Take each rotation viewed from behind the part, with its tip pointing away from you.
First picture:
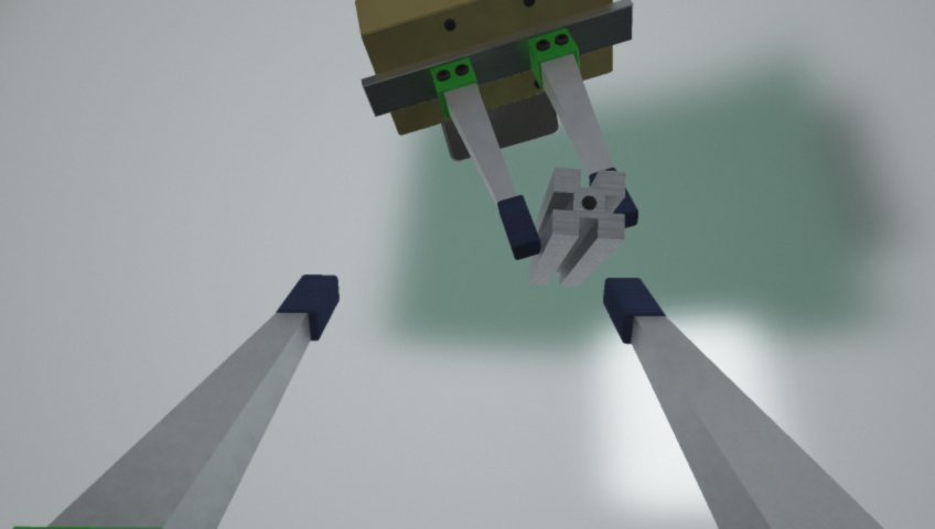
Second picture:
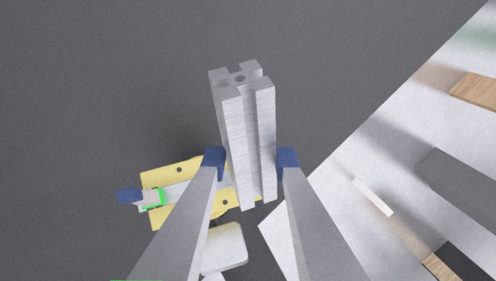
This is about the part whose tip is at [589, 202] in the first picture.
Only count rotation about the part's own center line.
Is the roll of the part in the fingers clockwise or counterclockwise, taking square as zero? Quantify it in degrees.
Counterclockwise, 20°
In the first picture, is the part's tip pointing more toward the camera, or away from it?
Toward
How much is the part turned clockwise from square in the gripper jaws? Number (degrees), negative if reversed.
-20
